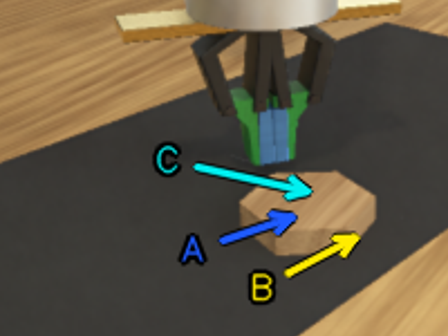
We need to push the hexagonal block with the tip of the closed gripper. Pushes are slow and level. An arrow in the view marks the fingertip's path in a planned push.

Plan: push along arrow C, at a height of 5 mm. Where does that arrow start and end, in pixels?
From (197, 167) to (307, 191)

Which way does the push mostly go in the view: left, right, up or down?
right

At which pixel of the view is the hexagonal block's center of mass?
(308, 211)

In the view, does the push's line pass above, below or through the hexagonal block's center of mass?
Above it

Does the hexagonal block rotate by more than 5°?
Yes
